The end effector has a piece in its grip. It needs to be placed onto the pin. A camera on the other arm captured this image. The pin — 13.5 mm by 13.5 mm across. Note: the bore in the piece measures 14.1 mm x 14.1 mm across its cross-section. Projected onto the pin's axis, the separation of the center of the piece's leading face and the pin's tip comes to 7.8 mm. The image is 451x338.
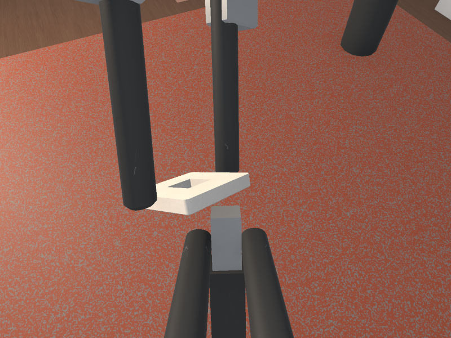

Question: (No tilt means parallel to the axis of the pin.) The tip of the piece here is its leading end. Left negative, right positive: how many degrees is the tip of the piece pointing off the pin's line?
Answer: 7.4°

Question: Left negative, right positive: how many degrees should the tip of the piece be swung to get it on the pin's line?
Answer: -7.4°

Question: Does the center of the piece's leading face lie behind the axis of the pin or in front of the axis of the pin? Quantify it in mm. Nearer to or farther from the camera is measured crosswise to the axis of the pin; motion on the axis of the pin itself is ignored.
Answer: behind, 1 mm

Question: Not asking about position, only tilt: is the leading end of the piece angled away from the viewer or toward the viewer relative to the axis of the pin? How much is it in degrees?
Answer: toward, 5.6°

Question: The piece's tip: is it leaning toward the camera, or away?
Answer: toward
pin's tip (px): [225, 211]
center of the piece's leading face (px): [191, 196]
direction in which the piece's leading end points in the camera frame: [0.16, 0.97, 0.18]
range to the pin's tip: 14.0 cm
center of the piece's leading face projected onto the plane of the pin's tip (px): [192, 212]
